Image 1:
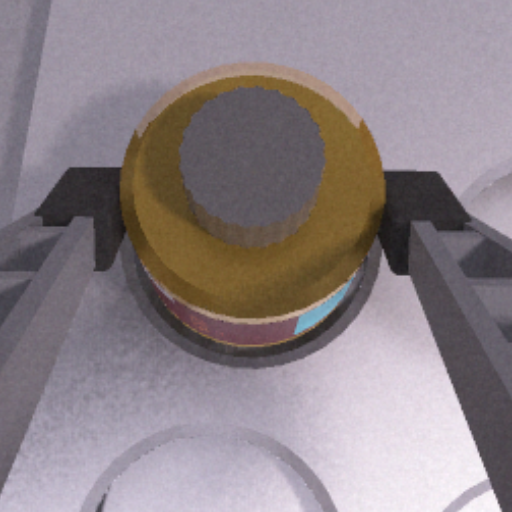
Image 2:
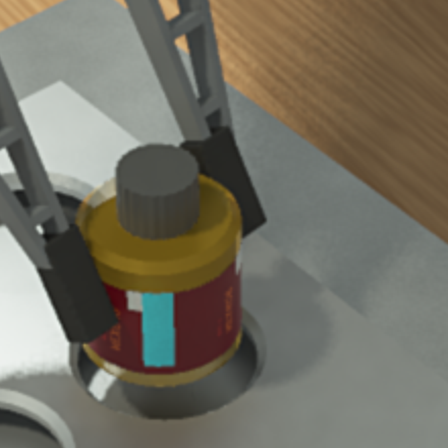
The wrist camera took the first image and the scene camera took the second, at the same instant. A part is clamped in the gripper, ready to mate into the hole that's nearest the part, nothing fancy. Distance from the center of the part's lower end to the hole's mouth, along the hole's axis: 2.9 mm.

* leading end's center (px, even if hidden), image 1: (251, 241)
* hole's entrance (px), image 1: (250, 236)
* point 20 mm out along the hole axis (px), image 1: (250, 206)
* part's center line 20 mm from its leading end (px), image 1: (251, 211)
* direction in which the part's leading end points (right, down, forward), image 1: [0.03, 0.23, 0.97]
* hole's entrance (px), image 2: (167, 350)
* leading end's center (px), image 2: (161, 337)
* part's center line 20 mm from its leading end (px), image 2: (159, 270)
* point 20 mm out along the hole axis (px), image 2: (165, 283)
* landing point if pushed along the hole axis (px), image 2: (161, 347)
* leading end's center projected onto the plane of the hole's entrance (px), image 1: (250, 244)
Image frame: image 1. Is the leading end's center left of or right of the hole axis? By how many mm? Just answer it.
0 mm
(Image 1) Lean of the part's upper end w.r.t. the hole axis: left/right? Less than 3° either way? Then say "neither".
neither
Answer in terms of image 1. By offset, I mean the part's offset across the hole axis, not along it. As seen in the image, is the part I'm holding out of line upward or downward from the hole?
downward
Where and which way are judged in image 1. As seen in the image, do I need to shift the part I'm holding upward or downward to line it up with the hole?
upward
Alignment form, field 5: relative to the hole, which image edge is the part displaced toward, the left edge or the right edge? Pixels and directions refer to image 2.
Left edge
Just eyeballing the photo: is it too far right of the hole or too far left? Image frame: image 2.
It's too far left.
